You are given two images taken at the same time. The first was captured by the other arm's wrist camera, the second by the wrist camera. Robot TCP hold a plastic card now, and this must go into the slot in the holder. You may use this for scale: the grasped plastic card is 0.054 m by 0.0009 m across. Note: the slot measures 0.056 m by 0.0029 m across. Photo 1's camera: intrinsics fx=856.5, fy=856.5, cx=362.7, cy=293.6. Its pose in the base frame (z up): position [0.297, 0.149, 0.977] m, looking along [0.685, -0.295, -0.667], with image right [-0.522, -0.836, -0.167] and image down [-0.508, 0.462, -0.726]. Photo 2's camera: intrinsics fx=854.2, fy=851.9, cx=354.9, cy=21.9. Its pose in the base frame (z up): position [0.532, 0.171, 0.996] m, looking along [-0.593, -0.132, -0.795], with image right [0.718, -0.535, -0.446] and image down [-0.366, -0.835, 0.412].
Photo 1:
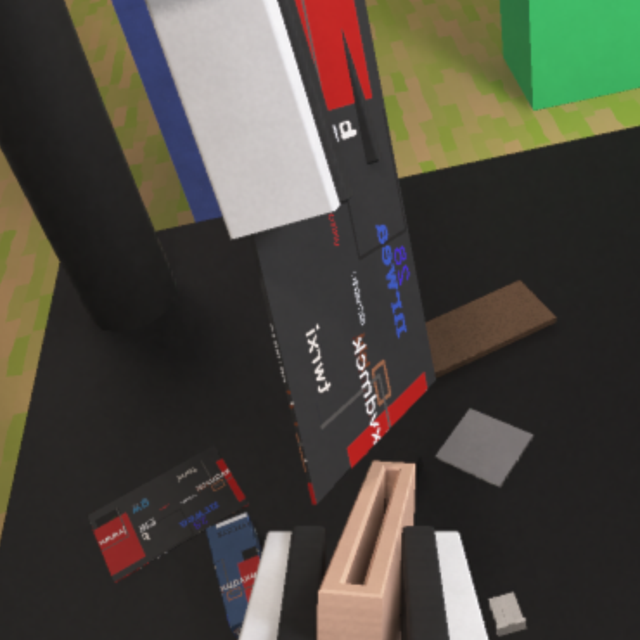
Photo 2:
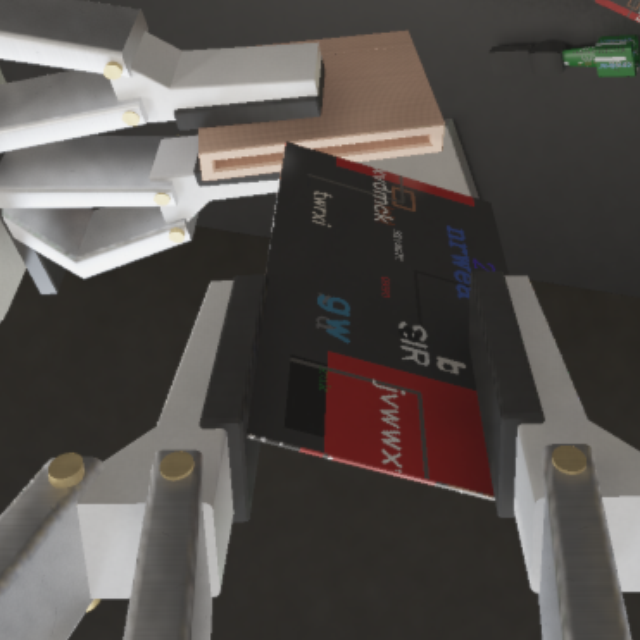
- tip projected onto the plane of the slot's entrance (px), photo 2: (380, 143)
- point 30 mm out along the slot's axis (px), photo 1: (380, 356)

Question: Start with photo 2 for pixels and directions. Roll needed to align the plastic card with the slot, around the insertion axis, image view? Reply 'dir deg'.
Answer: ccw 20.5

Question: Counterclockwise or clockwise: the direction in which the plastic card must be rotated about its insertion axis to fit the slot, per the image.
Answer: counterclockwise
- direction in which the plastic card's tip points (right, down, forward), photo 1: [0.19, 0.95, 0.26]

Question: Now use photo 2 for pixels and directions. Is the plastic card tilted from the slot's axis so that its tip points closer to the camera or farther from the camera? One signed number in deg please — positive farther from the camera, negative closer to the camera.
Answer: 13.1

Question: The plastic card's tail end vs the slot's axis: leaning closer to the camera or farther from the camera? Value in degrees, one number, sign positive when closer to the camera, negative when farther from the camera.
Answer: 13.1
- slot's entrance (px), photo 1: (376, 514)
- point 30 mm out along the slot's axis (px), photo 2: (343, 241)
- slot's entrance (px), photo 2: (324, 152)

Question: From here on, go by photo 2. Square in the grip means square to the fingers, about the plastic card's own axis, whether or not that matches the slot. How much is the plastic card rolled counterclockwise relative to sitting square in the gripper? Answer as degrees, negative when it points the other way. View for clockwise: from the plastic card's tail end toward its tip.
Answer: -20.5
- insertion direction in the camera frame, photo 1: [-0.03, 0.99, 0.13]
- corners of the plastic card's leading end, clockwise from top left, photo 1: (430, 383), (433, 383), (320, 501), (316, 500)
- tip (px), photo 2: (389, 173)
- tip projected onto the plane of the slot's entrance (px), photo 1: (380, 487)

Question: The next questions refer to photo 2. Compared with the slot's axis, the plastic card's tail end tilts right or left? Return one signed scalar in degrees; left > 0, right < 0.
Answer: 7.5

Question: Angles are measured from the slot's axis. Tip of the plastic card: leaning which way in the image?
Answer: Right
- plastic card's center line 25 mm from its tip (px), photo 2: (393, 235)
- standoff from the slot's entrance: 11 mm
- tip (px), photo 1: (382, 434)
